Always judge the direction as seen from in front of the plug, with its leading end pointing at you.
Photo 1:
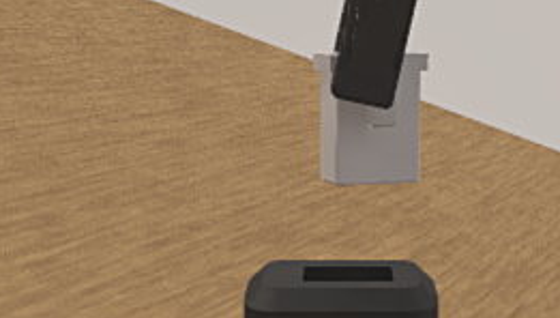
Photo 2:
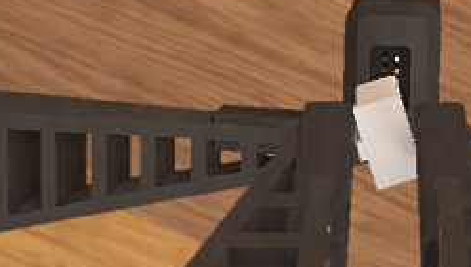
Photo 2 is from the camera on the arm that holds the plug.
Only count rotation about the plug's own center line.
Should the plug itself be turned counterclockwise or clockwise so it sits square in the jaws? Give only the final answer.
counterclockwise
